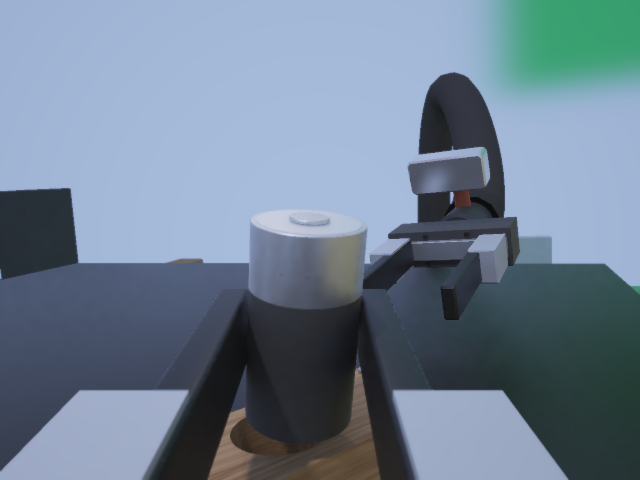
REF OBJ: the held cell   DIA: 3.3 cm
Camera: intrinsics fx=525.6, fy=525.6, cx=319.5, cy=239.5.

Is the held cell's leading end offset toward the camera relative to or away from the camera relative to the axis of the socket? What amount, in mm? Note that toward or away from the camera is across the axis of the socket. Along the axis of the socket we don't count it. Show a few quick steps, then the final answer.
Bottom at [298, 411], socket at [281, 429]
Gap along the axis ≈ 9.4 mm
Pushed straight in, it lands at [300, 440]
Its miss has a component of 12.8 px toward the camera
Scale that way ≈ 1.48 px/mm
Offset = 12.8 / 1.48 = 8.6 mm
Final answer: toward, 8.6 mm
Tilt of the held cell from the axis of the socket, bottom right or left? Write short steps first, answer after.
Bottom at [298, 411]
50 mm back along its center line: [307, 258]
If it were straight, that would be at [288, 252]
The difference has a component of 17.0 px right
At about 3.4 px/mm, that's 17.0 / 3.4 = 5.0 mm
Its rear end leans asin(5.0 / 50) = 6° that way, so its bottom points left
Final answer: left
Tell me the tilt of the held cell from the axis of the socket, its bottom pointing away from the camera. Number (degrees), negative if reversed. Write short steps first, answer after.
If it were straight, the held cell would be seen about 66° from end-on
It's seen about 57° from end-on
Its rear end leans 66 - 57 = 9° toward the camera, so its bottom points away from the camera
Final answer: 9
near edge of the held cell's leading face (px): [300, 445]
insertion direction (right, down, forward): [0.05, 0.99, 0.11]
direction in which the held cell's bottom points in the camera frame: [-0.06, 0.96, 0.26]
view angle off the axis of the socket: 64 degrees
